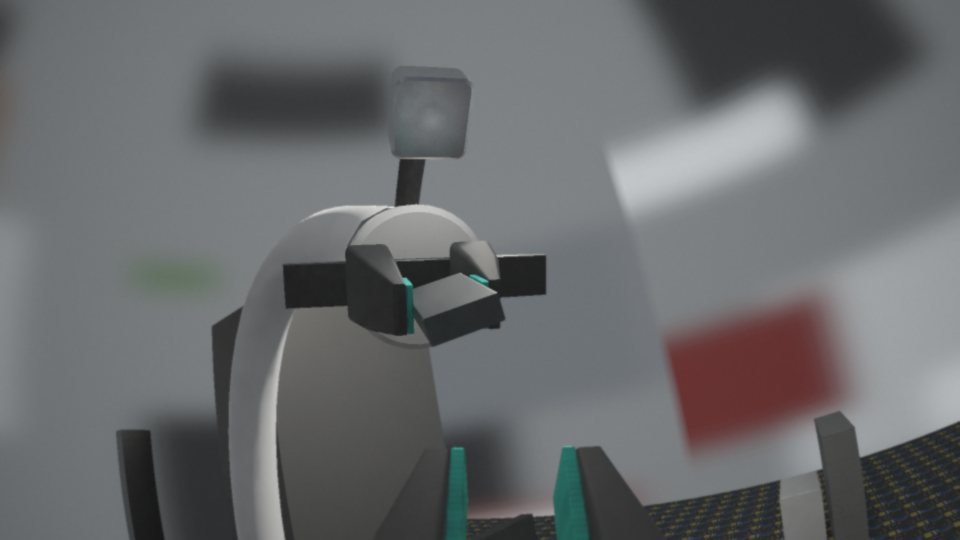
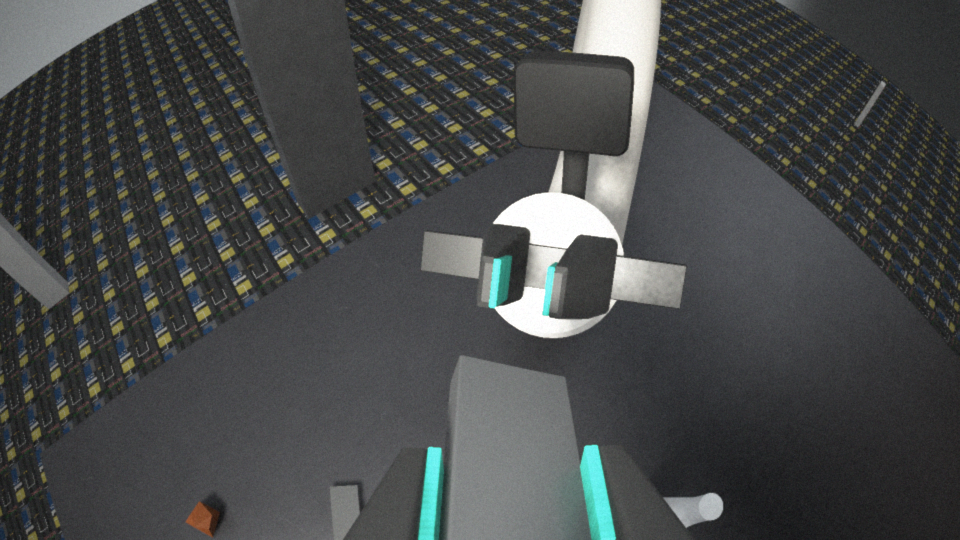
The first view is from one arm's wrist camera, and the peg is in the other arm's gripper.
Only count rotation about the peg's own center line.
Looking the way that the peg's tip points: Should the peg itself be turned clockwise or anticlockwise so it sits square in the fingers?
Anticlockwise
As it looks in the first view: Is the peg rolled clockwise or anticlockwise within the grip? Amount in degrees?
16.4° anticlockwise
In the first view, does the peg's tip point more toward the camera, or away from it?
Toward
